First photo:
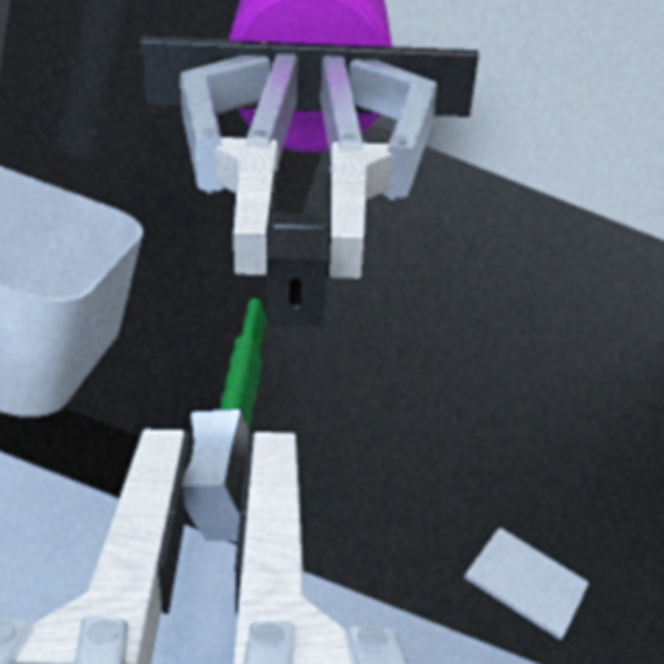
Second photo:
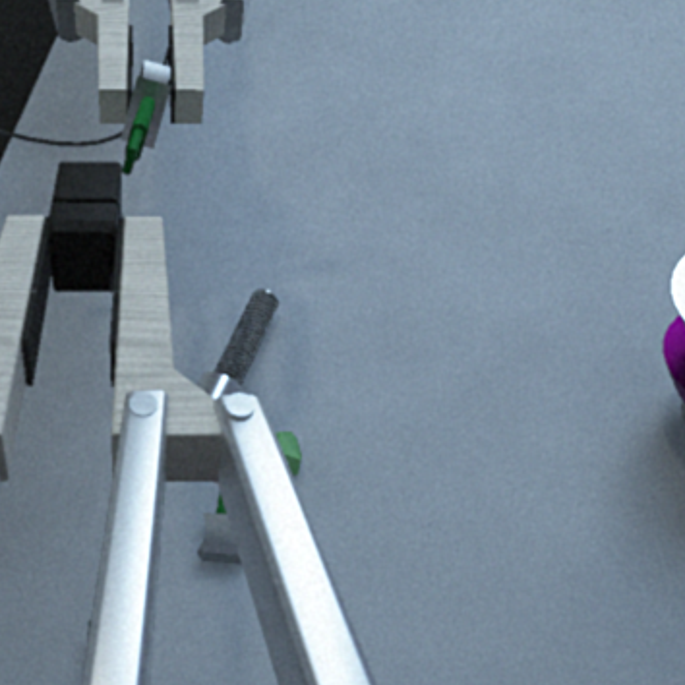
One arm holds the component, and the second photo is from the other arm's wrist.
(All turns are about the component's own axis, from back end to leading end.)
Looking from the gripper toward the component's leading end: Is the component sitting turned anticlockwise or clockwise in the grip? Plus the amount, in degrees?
anticlockwise, 14°
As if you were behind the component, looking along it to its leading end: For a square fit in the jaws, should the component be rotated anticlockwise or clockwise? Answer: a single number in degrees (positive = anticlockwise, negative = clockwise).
-14
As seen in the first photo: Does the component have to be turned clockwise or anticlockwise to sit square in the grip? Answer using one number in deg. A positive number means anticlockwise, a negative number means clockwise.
-14
